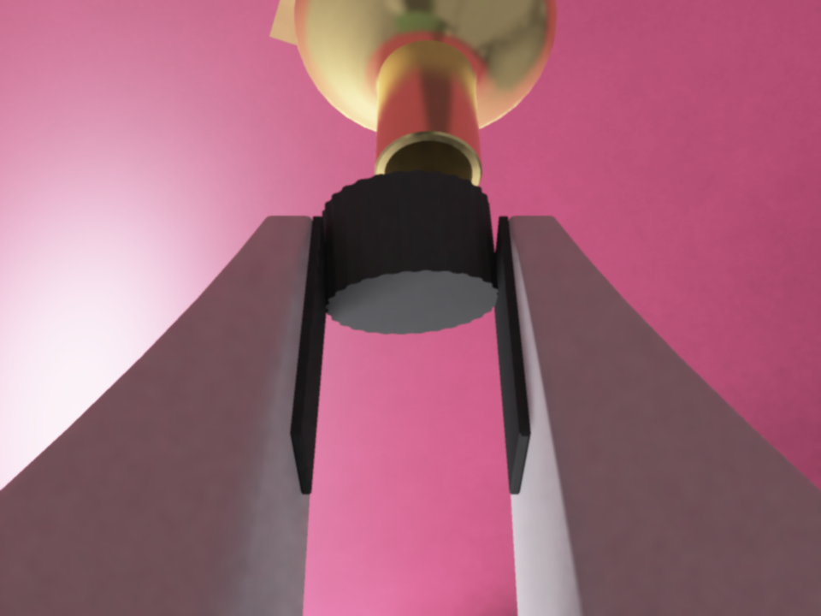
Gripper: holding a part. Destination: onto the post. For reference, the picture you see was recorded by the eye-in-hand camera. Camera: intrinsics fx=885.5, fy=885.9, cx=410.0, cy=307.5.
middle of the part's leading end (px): (405, 212)
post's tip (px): (428, 175)
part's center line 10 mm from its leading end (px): (412, 296)
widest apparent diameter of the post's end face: 108 px
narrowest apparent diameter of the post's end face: 83 px
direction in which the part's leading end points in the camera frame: [-0.07, -0.93, 0.36]
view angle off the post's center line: 40.5°
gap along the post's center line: 6.7 mm
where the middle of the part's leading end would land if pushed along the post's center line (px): (406, 172)
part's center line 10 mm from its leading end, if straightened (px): (405, 278)
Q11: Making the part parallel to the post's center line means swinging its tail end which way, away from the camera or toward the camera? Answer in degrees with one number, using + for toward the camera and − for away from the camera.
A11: 20.1
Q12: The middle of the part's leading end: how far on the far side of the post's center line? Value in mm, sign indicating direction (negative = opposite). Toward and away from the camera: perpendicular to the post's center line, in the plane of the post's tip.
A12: -0.5
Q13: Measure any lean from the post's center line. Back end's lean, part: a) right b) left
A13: a
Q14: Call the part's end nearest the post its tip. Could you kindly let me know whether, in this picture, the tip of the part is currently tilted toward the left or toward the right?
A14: The tip is tilted toward the left.
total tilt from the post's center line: 20.5°
